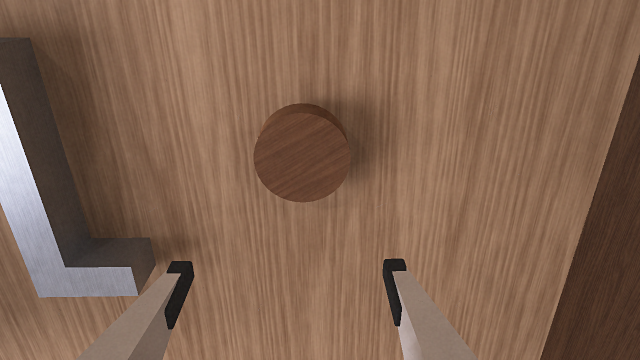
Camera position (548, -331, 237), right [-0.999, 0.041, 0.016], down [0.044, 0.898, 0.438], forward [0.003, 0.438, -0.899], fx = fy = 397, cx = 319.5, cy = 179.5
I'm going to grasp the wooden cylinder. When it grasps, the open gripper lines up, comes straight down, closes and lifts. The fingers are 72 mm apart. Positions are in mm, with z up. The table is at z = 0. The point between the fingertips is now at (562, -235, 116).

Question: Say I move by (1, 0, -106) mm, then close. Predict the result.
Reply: It's held firmly, and lifts cleanly.

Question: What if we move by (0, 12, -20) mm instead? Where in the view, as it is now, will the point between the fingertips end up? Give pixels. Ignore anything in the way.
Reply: (293, 261)

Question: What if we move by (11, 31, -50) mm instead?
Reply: (277, 256)

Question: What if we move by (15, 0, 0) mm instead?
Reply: (249, 269)

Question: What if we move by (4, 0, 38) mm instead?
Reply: (269, 350)

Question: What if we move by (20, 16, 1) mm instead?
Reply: (239, 304)

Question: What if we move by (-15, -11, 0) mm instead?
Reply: (327, 243)

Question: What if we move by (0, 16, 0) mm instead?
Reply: (291, 299)

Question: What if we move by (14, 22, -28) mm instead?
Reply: (265, 268)
